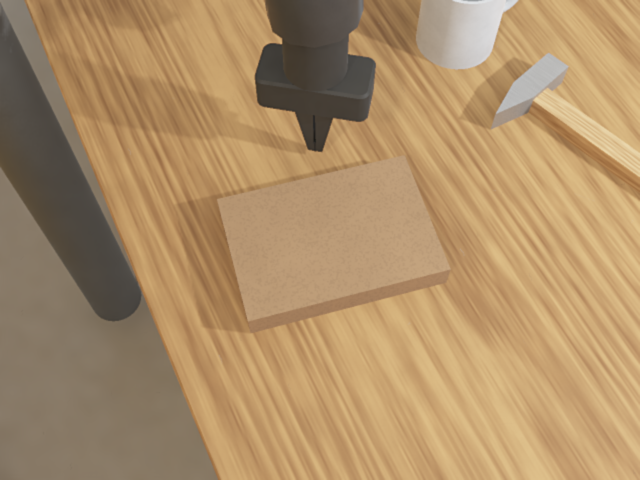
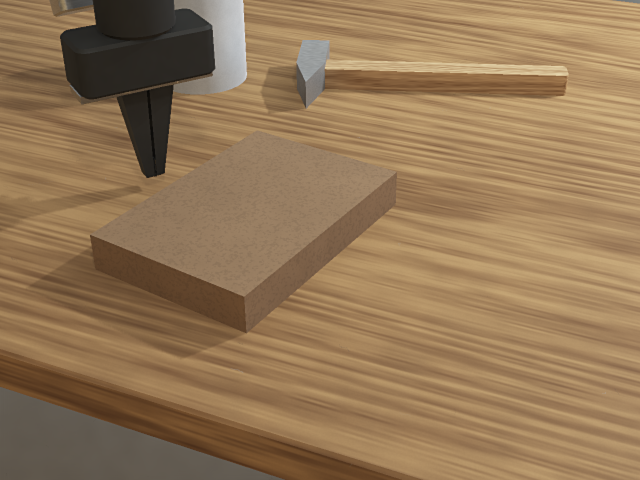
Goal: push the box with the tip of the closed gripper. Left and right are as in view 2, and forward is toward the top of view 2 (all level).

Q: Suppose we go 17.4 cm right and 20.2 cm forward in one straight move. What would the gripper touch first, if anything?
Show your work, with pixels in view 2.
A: Path of the gripper's tip: [153, 173] to [380, 64]
Height above the table: 1.0 cm to 1.0 cm
After 16.2 cm, a finger hits the hammer at [305, 81].
Answer: The hammer
